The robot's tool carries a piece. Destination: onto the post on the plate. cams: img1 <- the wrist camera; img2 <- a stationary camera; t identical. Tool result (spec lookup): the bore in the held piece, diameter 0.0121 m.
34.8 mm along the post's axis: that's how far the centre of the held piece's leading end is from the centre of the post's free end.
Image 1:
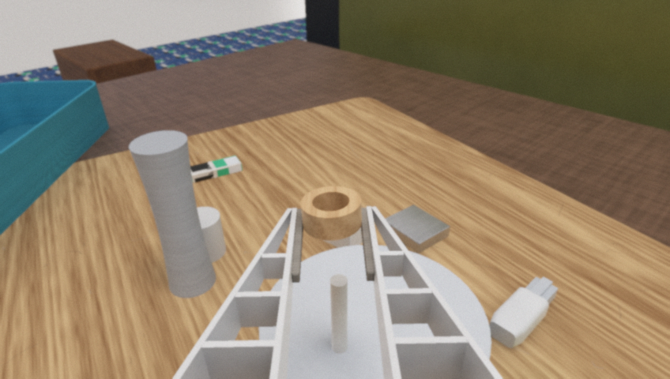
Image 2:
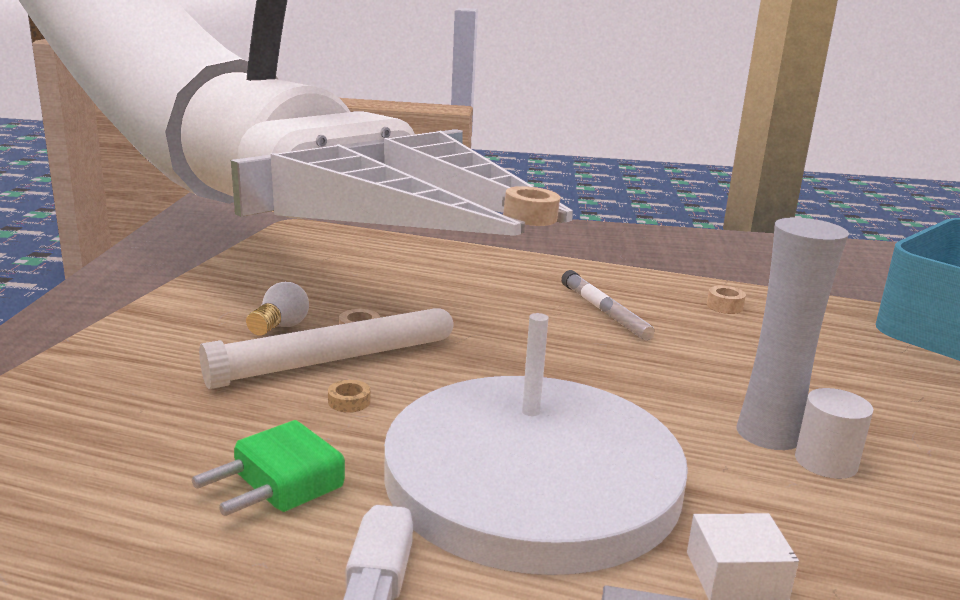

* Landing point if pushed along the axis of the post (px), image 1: (333, 299)
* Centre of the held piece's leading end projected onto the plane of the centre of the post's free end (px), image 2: (523, 306)
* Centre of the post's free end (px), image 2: (539, 317)
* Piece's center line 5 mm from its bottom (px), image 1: (331, 210)
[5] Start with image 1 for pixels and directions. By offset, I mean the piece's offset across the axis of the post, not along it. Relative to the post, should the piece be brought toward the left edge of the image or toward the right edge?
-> It should be brought toward the right edge.
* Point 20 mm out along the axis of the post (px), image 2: (543, 265)
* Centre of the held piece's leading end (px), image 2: (529, 217)
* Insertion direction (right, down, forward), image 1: [0.02, 0.85, 0.52]
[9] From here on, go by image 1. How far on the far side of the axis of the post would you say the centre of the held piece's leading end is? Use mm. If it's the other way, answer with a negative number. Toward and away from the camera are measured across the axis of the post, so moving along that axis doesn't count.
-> -10.1
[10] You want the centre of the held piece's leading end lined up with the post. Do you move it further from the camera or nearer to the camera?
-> Further
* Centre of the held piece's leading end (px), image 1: (332, 223)
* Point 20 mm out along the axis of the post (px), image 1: (338, 239)
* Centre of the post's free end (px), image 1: (338, 280)
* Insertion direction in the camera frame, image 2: [-0.05, 0.92, 0.38]
